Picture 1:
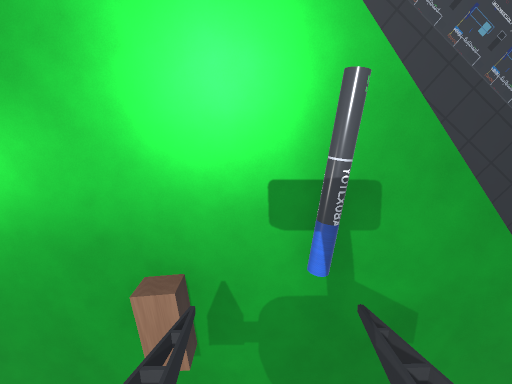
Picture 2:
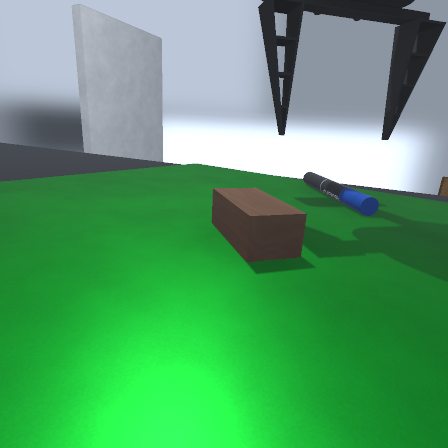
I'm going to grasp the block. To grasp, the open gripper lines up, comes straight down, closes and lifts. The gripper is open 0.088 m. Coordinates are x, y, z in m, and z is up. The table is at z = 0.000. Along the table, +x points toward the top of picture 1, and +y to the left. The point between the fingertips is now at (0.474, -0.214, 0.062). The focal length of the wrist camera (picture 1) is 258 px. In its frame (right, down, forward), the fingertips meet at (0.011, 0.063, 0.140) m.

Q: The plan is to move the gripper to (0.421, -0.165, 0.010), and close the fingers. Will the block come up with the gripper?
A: No.

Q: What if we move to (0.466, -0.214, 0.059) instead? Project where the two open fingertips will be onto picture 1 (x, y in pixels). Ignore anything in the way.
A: (197, 318) and (353, 316)

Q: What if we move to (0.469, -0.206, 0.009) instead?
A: (201, 266) and (318, 265)
